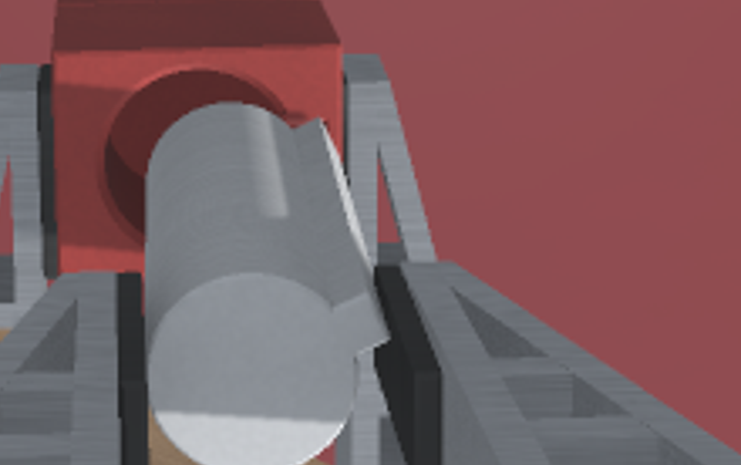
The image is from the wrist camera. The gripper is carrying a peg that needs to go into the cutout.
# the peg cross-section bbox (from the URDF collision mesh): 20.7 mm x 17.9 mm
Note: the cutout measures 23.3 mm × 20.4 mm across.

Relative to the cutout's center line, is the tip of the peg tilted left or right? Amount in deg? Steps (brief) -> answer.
Tip at [229, 181]
30 mm back along its center line: [241, 288]
If it were straight, that would be at [249, 284]
The difference has a component of 8.9 px left
At about 10.82 px/mm, that's 8.9 / 10.82 = 0.8 mm
Its back end leans asin(0.8 / 30) = 2° that way, so its tip points right
=> Right, 2°

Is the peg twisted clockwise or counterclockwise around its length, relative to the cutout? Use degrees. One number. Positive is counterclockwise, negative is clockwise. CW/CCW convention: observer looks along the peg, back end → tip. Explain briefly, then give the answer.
Across its tip, its midline runs from [143, 222] to [316, 140]
Matched to the cutout, that would run from [133, 183] to [326, 179]
So it's rolled about 25° counterclockwise
=> +25

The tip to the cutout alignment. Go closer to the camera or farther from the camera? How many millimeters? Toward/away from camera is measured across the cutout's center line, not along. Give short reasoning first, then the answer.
Tip at [229, 181], cutout at [198, 163]
Gap along the axis ≈ 0.4 mm
Pushed straight in, it lands at [229, 180]
Its miss has a component of 22.0 px farther from the camera
Scale that way ≈ 8.95 px/mm
Offset = 22.0 / 8.95 = 2.5 mm
=> Closer, 2.5 mm
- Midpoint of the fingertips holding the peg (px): [258, 319]
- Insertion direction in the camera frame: [-0.02, -0.16, 0.99]
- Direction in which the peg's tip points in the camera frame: [0.01, -0.17, 0.99]
